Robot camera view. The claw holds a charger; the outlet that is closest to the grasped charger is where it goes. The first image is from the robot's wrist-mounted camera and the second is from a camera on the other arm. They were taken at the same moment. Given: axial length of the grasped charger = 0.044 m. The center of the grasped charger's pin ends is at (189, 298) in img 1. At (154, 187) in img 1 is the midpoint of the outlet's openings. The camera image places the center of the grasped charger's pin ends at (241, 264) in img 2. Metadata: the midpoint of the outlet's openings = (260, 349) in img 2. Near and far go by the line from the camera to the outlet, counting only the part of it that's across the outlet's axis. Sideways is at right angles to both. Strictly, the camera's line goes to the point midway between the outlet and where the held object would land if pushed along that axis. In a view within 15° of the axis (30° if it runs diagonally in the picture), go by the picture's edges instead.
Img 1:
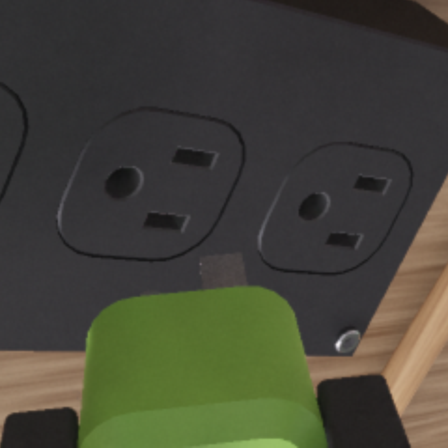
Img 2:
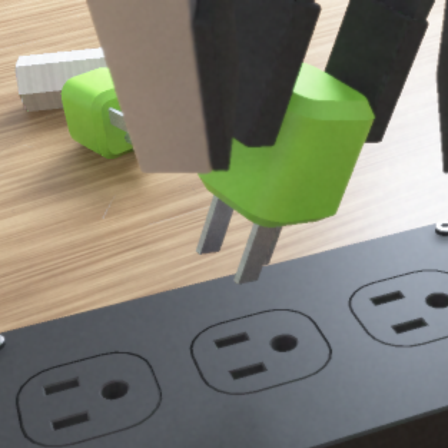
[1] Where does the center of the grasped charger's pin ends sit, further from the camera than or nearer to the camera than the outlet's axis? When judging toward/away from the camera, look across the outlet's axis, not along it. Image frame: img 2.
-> Further

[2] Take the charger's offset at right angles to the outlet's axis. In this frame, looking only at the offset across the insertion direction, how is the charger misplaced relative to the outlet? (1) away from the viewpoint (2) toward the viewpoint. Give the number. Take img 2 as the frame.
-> 1

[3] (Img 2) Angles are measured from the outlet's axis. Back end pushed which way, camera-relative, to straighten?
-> Toward the camera.

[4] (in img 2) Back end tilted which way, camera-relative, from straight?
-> Away from the camera.

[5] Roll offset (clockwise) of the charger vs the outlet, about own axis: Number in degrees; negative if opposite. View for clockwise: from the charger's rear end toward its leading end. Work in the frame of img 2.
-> -26

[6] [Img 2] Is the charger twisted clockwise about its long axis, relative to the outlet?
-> No

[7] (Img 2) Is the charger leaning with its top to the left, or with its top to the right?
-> Top to the right
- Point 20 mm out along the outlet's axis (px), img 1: (204, 262)
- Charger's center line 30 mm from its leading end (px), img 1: (200, 434)
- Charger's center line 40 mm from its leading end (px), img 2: (300, 98)
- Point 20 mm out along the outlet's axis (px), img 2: (252, 278)
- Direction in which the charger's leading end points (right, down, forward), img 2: [-0.33, 0.81, 0.48]
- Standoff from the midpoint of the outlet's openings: 19.9 mm
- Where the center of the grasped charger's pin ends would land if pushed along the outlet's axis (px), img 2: (250, 334)
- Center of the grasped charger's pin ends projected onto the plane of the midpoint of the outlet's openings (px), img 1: (141, 221)

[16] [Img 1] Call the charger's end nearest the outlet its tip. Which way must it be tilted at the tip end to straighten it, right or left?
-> left

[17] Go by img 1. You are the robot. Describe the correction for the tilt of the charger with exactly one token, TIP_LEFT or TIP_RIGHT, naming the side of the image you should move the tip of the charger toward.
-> TIP_LEFT
